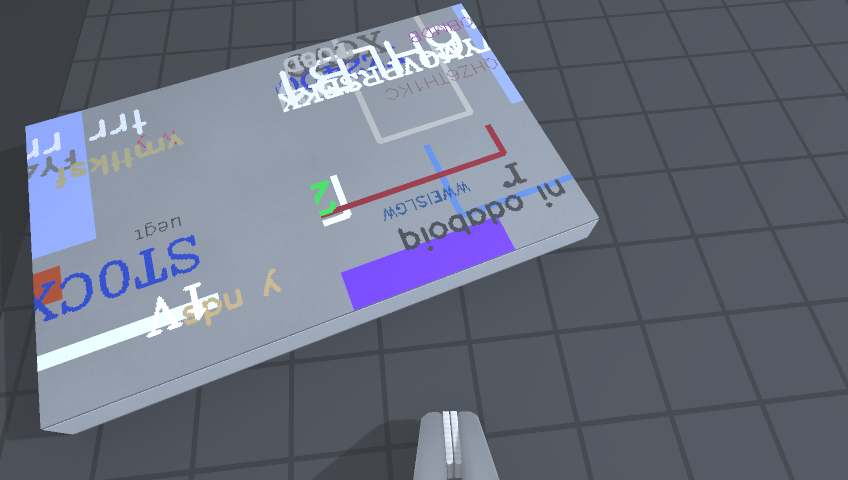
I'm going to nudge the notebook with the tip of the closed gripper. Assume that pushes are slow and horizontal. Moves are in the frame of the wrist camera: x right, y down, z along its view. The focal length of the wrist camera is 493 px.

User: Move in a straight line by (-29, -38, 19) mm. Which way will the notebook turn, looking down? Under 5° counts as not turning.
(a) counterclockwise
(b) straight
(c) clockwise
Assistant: b

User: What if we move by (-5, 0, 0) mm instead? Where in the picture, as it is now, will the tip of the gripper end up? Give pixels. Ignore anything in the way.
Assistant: (427, 418)
